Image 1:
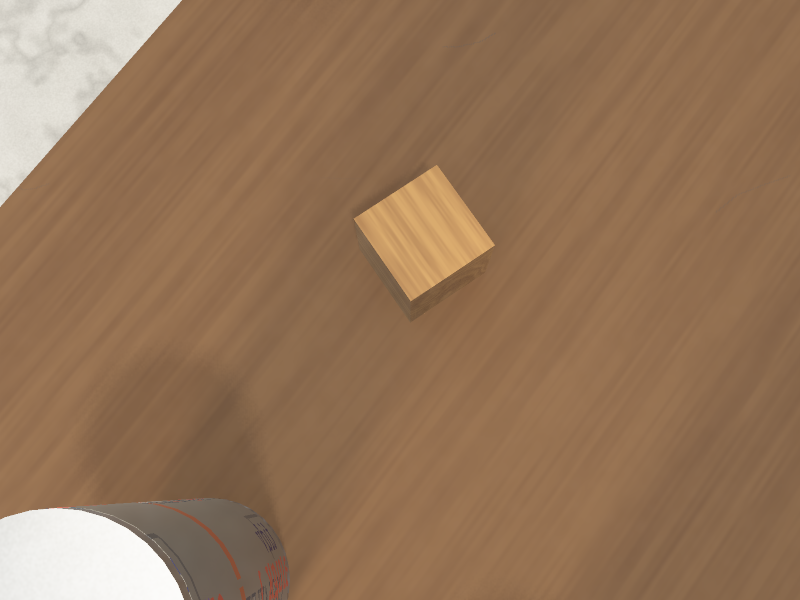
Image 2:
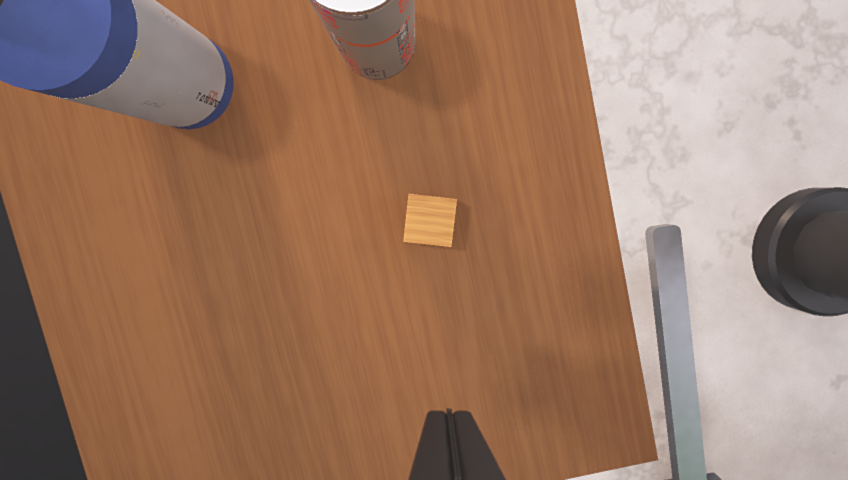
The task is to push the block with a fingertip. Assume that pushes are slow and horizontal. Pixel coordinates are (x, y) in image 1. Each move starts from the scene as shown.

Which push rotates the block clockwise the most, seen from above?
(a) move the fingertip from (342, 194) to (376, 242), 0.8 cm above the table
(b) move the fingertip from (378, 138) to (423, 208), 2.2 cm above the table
(b)
